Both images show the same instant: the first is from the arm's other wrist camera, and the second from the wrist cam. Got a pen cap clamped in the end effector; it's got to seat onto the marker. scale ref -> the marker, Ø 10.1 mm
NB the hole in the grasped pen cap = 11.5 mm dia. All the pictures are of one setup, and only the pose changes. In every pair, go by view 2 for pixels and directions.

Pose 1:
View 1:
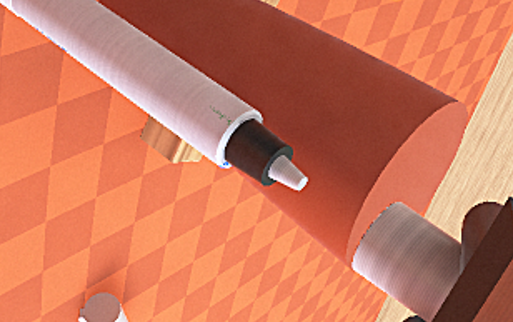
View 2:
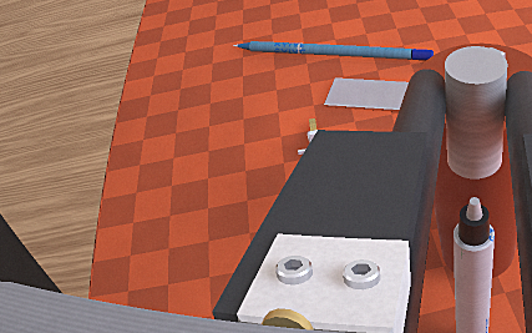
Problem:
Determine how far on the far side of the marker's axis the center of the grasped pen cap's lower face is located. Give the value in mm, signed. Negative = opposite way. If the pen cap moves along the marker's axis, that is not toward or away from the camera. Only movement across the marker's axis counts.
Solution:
0
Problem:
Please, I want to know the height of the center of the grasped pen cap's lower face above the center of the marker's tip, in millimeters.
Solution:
18 mm

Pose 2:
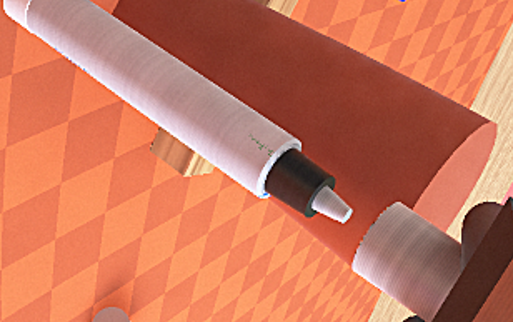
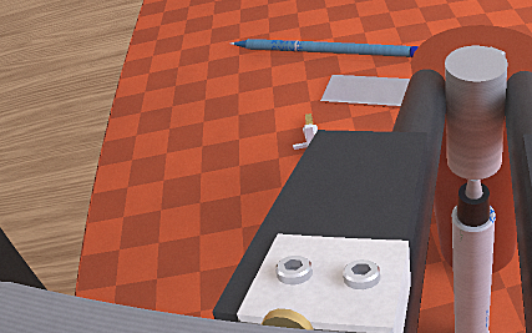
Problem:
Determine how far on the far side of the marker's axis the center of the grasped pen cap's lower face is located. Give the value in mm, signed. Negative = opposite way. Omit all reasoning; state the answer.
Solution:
0
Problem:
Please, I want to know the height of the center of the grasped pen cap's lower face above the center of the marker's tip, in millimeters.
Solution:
7 mm

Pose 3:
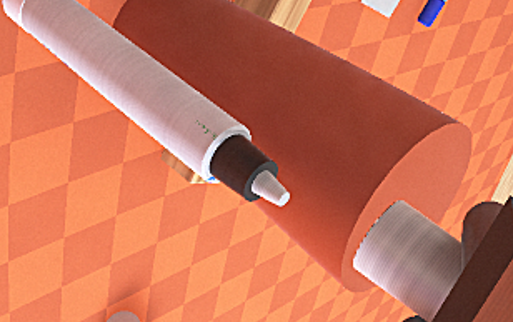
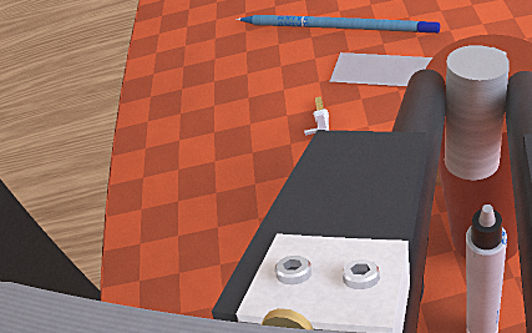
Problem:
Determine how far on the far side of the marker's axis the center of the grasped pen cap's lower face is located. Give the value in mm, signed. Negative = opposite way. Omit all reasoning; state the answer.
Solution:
3
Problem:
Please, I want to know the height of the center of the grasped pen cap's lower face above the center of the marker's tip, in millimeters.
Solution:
19 mm

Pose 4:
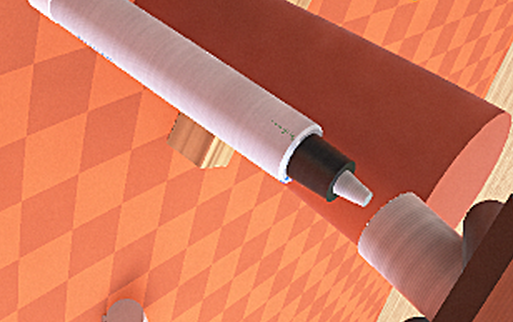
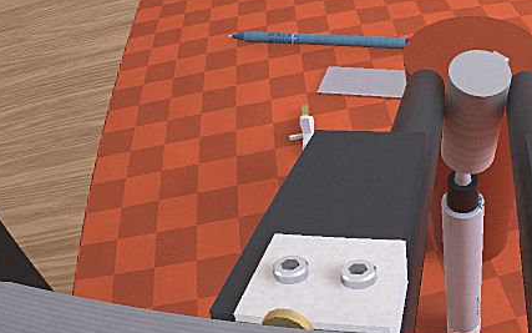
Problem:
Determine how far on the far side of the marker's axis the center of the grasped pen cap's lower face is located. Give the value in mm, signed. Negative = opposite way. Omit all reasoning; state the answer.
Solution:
-1
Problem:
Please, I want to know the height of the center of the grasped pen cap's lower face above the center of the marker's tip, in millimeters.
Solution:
6 mm
